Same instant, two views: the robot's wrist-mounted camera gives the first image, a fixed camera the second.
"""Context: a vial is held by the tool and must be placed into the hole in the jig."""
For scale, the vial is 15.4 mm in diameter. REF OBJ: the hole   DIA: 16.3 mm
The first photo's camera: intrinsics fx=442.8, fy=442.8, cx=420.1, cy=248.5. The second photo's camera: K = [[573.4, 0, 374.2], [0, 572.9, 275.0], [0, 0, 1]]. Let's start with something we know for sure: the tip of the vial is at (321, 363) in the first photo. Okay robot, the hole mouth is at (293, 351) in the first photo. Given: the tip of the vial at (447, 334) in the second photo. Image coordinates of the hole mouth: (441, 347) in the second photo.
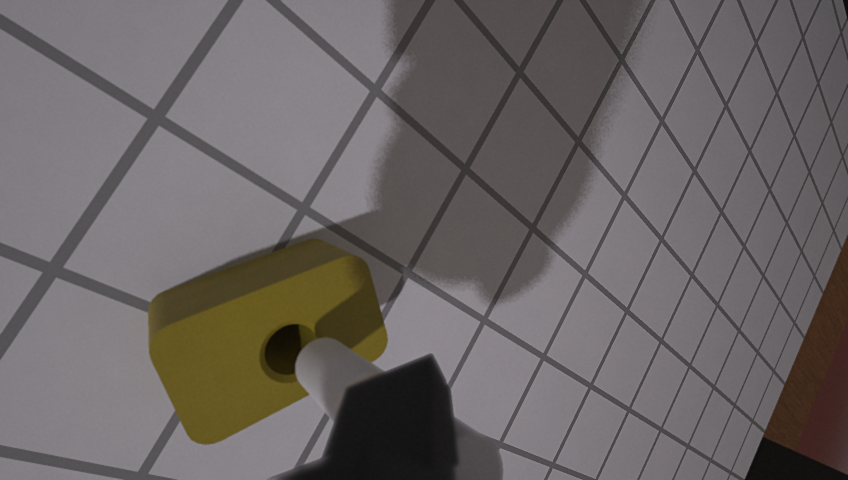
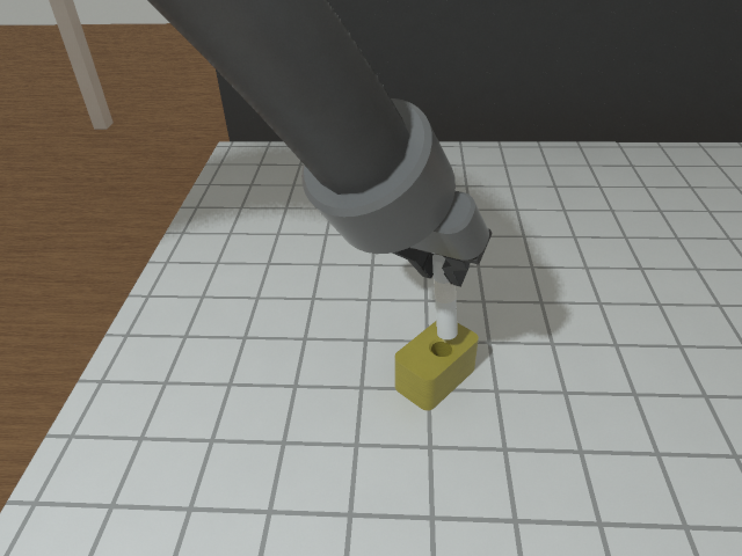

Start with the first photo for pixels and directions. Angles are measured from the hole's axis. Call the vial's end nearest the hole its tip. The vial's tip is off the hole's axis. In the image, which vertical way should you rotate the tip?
Up
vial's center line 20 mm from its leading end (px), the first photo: (346, 385)
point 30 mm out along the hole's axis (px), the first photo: (328, 395)
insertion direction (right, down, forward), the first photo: [-0.52, -0.17, 0.84]
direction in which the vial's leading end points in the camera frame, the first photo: [-0.50, -0.04, 0.87]
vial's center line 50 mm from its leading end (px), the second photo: (444, 279)
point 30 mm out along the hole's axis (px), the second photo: (443, 319)
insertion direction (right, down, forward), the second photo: [0.02, 0.78, 0.63]
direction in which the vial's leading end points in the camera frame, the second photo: [0.11, 0.83, 0.54]
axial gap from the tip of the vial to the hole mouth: 12 mm
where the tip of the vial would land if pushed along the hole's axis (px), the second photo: (446, 345)
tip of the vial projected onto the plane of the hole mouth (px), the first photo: (308, 348)
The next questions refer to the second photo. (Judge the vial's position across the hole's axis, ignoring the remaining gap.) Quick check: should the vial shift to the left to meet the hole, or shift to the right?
It should shift to the left.
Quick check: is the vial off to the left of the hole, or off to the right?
It's off to the right.
